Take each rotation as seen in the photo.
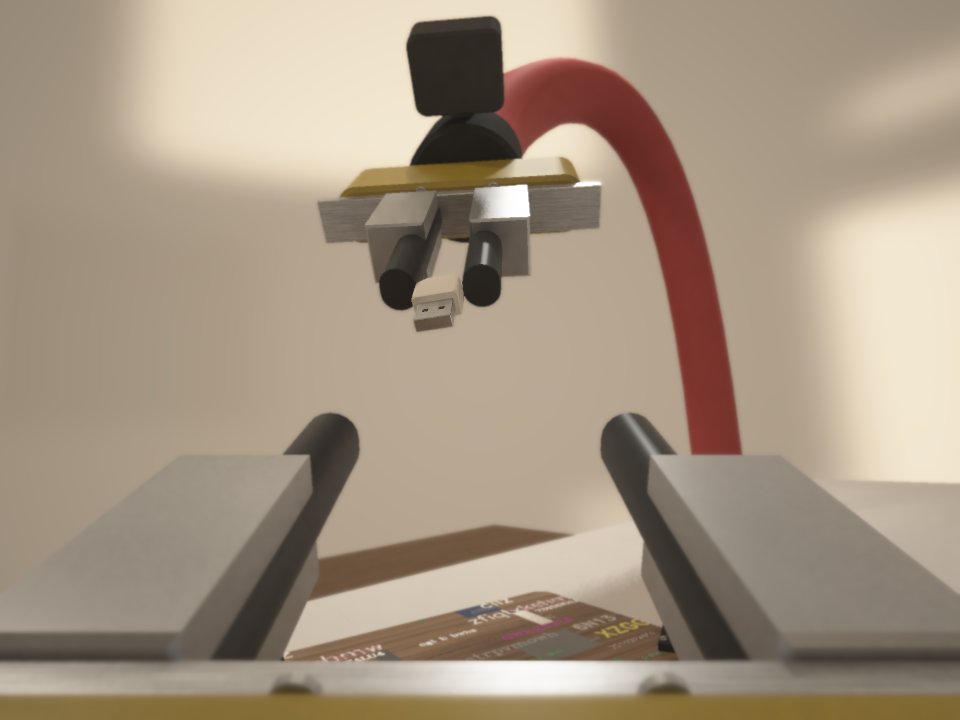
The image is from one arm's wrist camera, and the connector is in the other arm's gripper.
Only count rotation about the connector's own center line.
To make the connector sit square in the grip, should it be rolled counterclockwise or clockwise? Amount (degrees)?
7° clockwise

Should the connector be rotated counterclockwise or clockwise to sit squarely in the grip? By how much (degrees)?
7° clockwise
